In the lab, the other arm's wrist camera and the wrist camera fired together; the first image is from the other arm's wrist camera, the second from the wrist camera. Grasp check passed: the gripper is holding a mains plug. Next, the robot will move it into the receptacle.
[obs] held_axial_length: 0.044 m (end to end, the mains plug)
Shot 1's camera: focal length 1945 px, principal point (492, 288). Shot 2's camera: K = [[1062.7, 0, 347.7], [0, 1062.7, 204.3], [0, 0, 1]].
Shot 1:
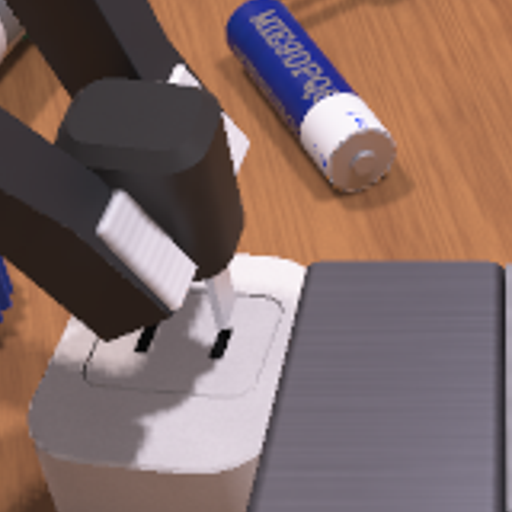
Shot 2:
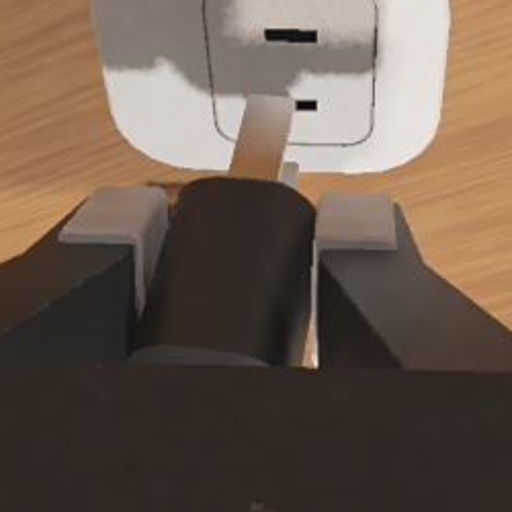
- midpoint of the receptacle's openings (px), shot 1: (183, 340)
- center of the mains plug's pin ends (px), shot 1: (188, 311)
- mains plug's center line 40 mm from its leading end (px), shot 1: (141, 135)
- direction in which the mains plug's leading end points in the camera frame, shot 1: [0.05, 0.63, 0.77]
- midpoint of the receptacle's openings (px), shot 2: (291, 71)
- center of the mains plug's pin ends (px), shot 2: (275, 131)
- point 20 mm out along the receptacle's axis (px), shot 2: (283, 174)
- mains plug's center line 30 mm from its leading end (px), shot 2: (232, 312)
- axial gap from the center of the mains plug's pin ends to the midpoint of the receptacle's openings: 8.9 mm
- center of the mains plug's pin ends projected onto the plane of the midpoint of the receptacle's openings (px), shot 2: (279, 87)
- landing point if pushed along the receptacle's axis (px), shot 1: (198, 350)

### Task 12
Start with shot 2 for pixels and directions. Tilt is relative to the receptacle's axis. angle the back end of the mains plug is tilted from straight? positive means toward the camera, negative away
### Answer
-3°

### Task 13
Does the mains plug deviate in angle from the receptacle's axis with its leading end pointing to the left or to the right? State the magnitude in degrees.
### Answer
right, 6 degrees

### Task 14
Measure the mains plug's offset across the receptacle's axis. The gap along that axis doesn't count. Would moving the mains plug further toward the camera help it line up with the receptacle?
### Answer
Yes

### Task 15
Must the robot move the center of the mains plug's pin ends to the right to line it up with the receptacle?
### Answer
yes

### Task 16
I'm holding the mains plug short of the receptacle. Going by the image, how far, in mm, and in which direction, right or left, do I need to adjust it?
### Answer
1.6 mm, right
